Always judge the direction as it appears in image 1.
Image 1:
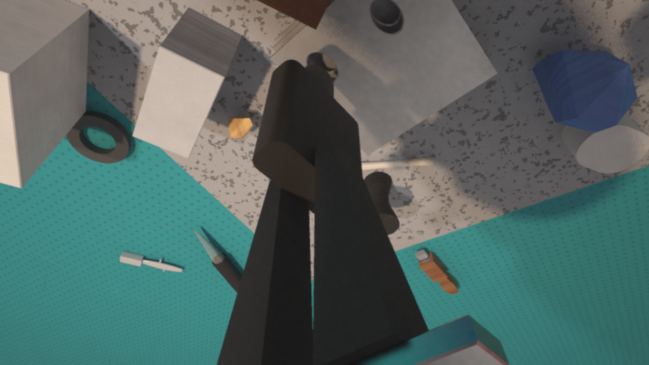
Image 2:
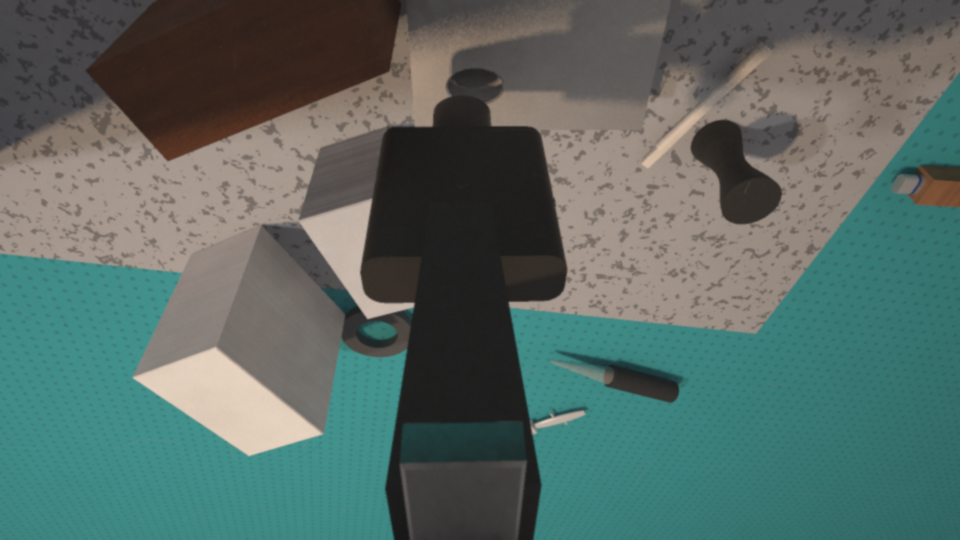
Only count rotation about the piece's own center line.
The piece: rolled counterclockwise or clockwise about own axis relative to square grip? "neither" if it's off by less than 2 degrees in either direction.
neither
